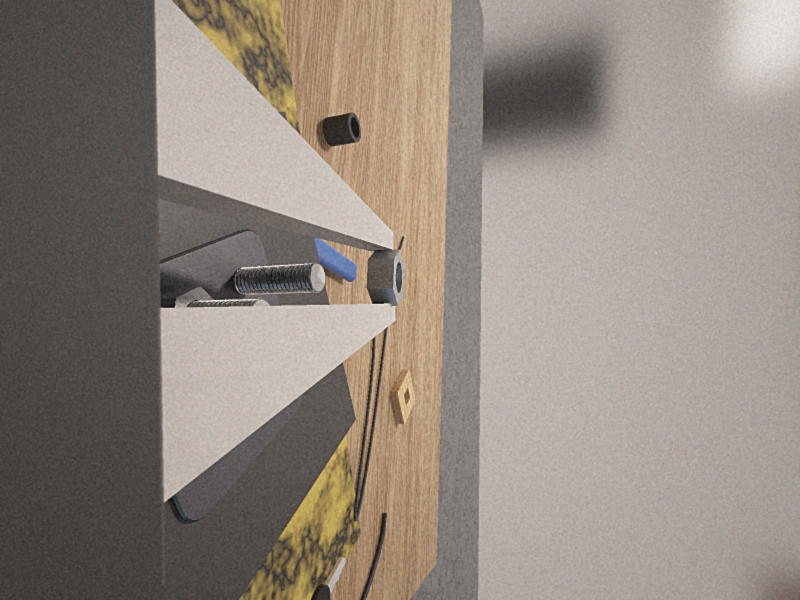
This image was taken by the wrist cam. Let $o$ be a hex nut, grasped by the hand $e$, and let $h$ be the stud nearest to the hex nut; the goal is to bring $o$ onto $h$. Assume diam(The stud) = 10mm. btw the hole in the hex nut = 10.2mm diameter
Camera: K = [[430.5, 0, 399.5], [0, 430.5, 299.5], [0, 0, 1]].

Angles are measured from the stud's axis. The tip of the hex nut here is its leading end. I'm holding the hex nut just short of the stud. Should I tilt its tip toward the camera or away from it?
Away from the camera.

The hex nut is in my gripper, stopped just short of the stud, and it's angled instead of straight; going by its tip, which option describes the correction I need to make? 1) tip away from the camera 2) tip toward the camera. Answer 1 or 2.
1

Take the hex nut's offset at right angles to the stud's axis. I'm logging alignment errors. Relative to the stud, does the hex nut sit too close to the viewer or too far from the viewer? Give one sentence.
It sits too far from the viewer.

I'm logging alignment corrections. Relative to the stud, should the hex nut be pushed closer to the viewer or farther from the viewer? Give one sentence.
It should be pushed closer to the viewer.

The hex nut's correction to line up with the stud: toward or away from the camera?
Toward

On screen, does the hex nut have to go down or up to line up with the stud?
Up

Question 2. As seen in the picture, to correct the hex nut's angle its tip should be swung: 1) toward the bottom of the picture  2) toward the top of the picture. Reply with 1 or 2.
1
